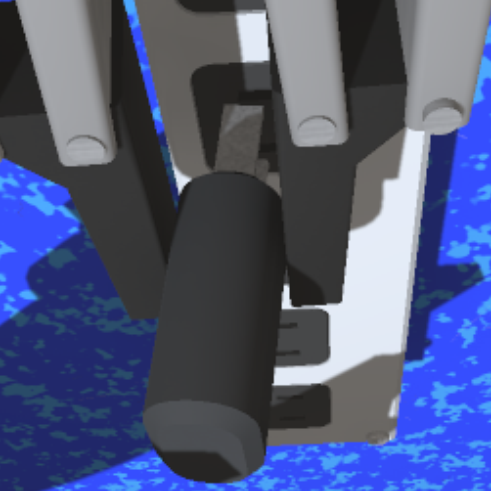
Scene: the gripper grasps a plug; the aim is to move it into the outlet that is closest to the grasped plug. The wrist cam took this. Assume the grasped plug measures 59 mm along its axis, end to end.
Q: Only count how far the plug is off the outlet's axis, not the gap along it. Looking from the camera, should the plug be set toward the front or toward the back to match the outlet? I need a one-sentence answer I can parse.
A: It should be set toward the back.
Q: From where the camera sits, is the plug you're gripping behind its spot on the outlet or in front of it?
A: In front
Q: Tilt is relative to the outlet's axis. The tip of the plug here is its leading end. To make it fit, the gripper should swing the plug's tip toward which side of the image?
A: Left
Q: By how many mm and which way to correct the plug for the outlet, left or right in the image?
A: 2 mm right
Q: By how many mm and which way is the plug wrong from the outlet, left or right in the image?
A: 2 mm left
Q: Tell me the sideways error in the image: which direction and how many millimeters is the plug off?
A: Left, 2 mm
